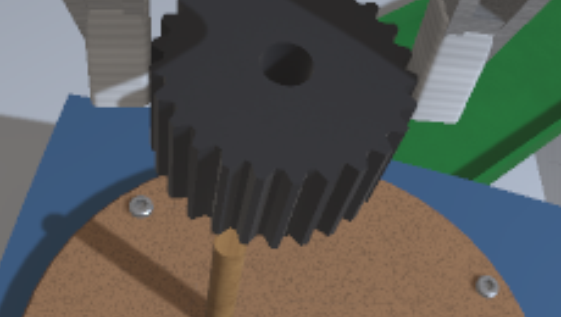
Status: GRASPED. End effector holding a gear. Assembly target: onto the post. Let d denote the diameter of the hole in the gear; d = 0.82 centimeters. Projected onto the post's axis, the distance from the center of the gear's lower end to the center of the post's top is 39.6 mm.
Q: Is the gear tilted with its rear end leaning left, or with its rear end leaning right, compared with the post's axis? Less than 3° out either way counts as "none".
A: none
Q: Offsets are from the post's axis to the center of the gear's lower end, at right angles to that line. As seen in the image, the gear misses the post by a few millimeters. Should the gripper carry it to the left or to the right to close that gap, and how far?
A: To the left, 4 mm
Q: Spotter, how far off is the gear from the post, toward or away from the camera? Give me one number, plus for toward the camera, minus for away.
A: +3 mm
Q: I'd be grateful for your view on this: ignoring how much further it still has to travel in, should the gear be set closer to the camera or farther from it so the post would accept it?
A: farther
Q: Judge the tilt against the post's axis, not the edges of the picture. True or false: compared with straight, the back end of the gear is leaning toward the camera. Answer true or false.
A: true
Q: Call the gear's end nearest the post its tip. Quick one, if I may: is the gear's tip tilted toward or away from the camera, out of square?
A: Away
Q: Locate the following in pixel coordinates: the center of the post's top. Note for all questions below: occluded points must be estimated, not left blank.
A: (230, 242)
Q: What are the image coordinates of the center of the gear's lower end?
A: (267, 141)
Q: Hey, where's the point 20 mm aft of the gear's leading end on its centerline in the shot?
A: (283, 77)
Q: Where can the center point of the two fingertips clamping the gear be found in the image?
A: (278, 92)
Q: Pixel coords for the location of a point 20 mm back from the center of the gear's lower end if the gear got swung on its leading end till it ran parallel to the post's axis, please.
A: (282, 62)
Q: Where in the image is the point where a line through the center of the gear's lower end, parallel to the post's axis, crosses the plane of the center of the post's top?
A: (245, 255)
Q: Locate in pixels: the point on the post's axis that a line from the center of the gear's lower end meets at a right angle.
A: (248, 126)
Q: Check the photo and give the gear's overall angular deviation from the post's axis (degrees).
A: 9°
